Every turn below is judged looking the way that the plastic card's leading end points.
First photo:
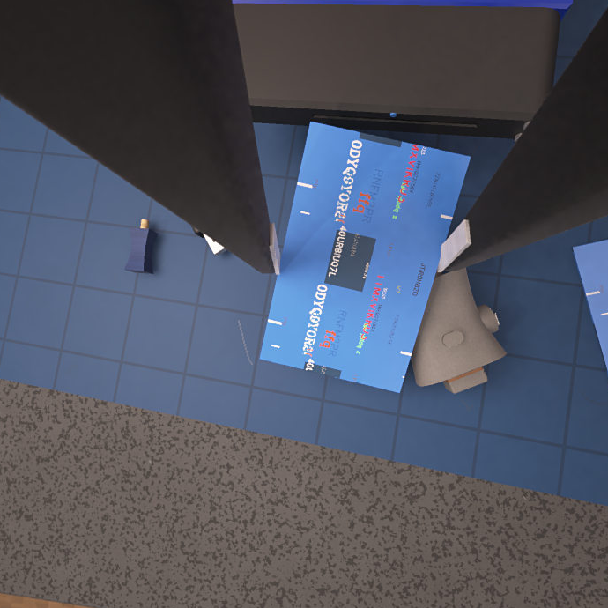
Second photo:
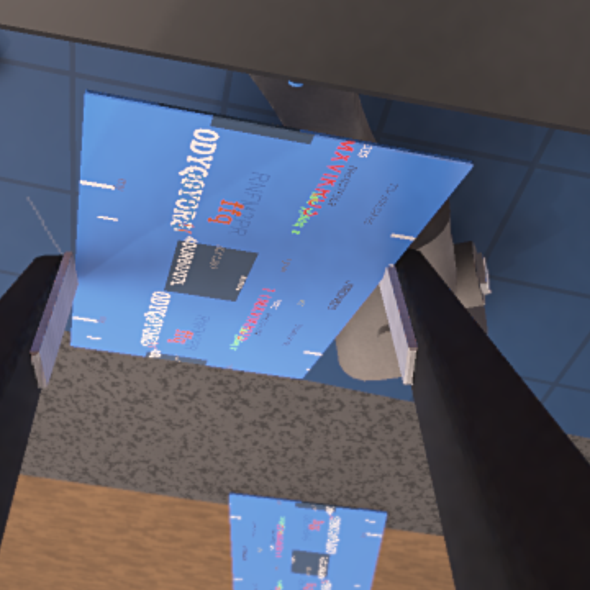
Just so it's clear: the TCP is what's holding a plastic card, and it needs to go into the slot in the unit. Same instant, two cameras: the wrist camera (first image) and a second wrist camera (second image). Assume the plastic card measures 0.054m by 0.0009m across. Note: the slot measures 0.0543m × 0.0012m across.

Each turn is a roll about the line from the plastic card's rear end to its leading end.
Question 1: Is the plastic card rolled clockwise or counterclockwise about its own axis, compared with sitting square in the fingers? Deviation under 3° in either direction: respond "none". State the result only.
Counterclockwise
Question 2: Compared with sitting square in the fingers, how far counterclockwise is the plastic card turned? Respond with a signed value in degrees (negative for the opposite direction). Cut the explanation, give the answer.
4
